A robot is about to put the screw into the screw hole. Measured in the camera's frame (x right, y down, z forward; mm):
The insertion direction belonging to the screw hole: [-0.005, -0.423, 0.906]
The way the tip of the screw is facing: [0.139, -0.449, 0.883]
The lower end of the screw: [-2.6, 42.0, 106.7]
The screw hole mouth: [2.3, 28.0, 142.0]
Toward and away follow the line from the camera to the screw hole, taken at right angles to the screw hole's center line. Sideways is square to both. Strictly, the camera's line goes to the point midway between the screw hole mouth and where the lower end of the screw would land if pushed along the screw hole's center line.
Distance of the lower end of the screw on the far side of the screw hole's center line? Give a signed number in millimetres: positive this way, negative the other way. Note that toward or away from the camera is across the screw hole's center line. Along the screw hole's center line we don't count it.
-2.3
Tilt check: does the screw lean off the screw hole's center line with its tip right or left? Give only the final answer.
Right
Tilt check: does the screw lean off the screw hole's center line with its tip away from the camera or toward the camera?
Toward
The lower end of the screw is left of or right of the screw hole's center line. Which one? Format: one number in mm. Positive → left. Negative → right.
5.1
